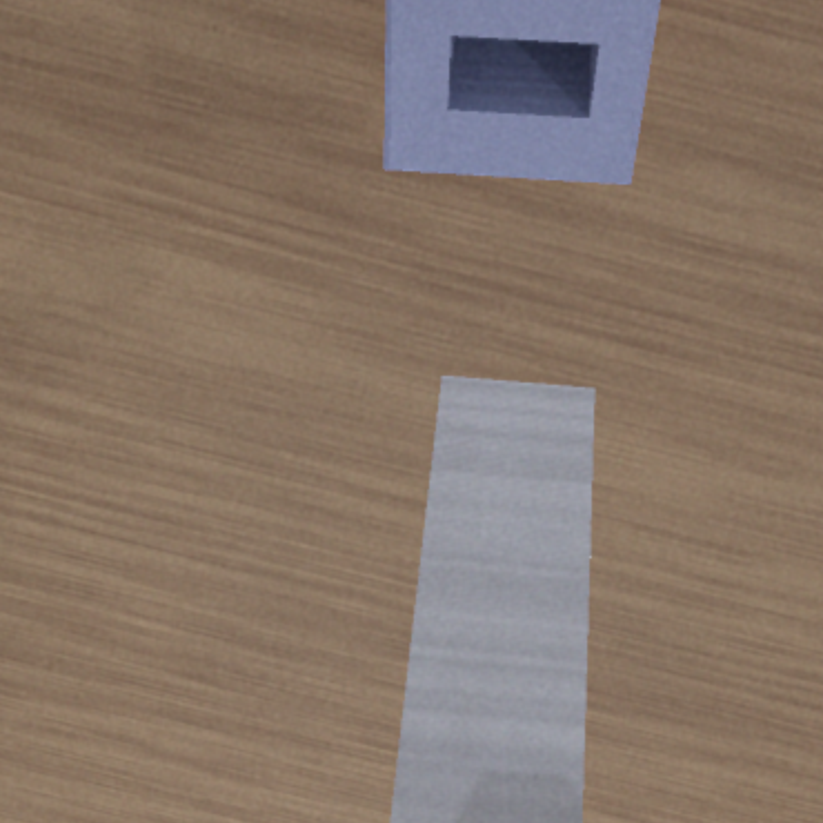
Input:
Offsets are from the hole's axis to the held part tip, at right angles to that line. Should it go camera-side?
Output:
Yes.
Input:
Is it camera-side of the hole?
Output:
No.
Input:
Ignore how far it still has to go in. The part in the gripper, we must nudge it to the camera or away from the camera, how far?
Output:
To the camera, 6.3 mm.
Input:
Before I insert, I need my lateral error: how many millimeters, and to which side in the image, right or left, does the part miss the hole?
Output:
1.0 mm, right
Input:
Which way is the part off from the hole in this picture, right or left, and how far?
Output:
Right, 1.0 mm
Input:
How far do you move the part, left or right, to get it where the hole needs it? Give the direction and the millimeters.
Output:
1.0 mm left
